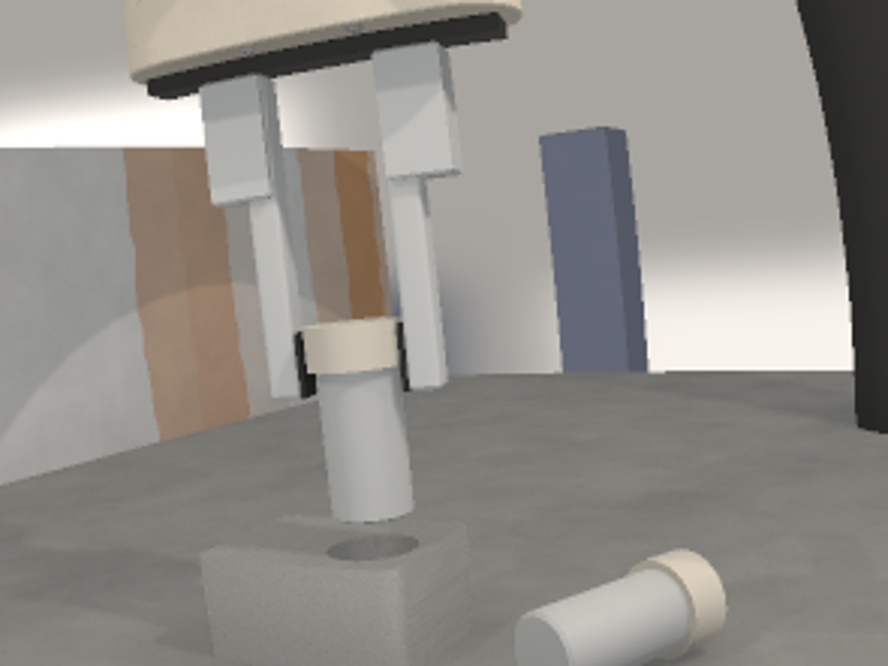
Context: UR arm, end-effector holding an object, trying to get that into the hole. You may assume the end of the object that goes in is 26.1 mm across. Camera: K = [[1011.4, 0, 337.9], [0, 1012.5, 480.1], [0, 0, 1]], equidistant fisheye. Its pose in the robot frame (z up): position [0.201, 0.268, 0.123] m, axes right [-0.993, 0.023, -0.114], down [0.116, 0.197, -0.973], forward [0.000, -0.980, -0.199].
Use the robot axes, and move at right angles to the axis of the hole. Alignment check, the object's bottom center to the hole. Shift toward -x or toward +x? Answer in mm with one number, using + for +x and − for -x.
1.3
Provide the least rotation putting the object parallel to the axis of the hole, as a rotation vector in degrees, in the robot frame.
[0, 0, 0]
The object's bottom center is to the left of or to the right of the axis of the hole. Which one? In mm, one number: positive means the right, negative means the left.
1.3
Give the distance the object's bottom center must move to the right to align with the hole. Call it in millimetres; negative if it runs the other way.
-1.3
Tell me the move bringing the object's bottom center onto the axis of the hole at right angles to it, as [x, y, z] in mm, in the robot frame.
[1.3, -1.2, 0.0]
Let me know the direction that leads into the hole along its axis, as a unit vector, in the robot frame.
[0.00, 0.00, -1.00]
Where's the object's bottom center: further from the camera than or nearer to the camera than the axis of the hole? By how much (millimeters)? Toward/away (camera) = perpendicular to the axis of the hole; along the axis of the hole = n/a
Hard to tell from this view: probably between 13.0 mm nearer and 2.0 mm further. I'd look again from closer, or from another side.
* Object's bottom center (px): [373, 514]
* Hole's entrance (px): [373, 547]
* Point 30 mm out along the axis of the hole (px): [362, 456]
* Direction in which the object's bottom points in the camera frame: [0.11, 0.97, 0.20]
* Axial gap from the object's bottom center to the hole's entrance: 11.1 mm
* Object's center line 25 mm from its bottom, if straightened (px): [365, 437]
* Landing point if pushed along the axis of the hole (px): [377, 547]
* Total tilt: 0°
